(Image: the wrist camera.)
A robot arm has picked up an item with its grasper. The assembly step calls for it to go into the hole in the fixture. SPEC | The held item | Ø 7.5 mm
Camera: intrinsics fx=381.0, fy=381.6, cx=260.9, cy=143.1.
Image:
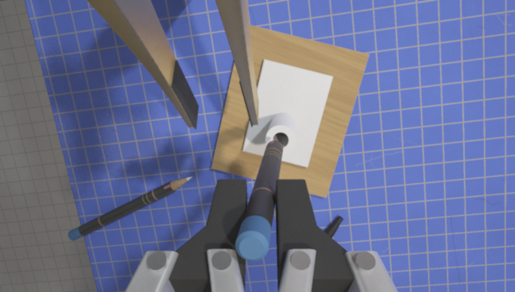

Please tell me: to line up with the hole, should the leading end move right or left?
Right
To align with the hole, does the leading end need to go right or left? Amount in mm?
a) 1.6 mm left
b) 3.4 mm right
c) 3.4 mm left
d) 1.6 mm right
d
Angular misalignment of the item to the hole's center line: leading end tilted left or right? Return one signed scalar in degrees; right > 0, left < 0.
1
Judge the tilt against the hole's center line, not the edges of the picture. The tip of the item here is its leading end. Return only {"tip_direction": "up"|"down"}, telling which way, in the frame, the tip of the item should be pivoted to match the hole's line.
{"tip_direction": "down"}
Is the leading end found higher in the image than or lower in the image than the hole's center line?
Higher
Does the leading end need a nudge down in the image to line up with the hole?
Yes
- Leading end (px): (276, 140)
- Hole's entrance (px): (280, 140)
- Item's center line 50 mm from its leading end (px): (268, 175)
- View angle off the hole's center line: 12°
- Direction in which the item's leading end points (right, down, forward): [0.09, -0.25, 0.96]
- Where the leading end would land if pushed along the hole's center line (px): (277, 136)
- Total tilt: 2°
